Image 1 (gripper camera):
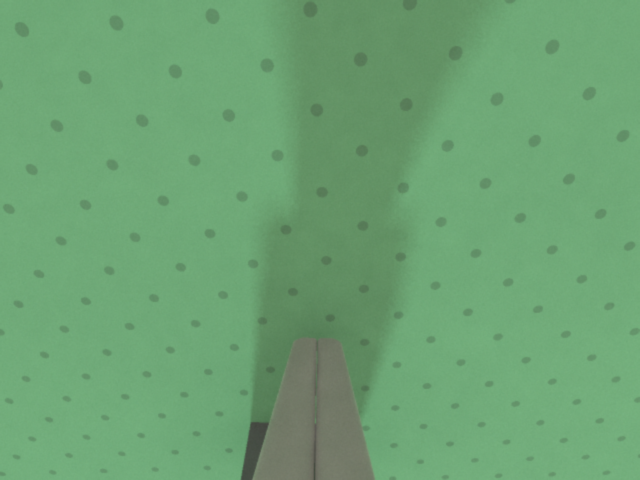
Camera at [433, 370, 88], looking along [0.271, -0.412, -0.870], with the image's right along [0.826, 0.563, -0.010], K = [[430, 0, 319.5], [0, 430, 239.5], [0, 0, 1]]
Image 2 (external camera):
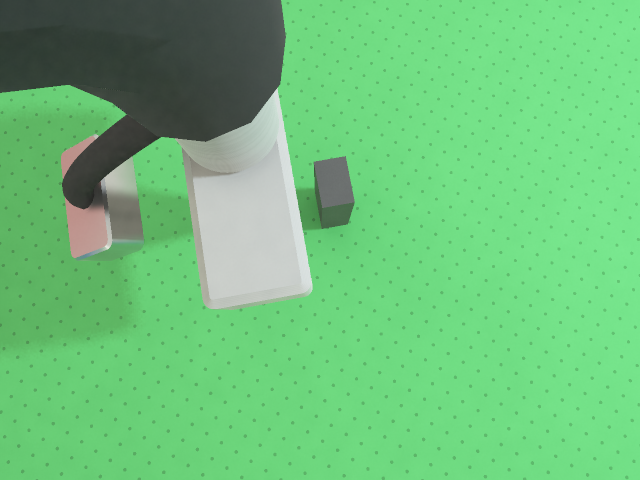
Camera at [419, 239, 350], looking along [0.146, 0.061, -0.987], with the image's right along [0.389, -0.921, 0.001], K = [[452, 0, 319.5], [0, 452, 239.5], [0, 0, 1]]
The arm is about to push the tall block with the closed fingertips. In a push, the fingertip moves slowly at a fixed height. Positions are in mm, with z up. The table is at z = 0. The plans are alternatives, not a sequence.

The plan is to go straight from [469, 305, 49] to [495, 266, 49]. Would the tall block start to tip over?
Yes

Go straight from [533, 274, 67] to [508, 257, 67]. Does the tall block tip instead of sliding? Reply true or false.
true
